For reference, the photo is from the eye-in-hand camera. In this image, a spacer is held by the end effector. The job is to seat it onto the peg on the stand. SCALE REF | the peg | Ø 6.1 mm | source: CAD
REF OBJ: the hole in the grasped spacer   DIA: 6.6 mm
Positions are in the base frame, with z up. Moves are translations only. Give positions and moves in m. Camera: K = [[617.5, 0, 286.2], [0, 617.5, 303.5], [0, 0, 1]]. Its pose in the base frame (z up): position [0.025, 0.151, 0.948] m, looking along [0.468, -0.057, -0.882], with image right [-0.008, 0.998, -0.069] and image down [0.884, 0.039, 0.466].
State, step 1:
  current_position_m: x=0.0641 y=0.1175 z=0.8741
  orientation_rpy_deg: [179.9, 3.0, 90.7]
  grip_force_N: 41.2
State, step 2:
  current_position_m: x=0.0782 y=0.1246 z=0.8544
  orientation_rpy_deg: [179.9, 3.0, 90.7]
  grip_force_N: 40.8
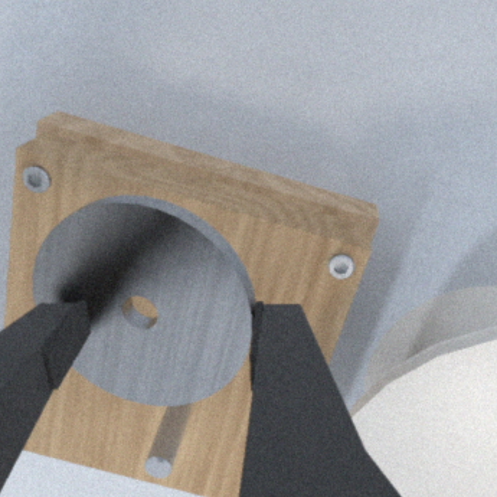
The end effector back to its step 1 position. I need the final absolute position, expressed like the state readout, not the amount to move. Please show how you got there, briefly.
Now at x=0.0782 y=0.1246 z=0.8544
Move by x=-0.0141 y=-0.0071 z=0.0197
x: 0.0782 - 0.0141 = 0.0641
y: 0.1246 - 0.0071 = 0.1175
z: 0.8544 + 0.0197 = 0.8741
Answer: x=0.0641 y=0.1175 z=0.8741

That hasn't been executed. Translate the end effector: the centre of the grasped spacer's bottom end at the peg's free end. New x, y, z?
x=0.1215 y=0.1212 z=0.8509
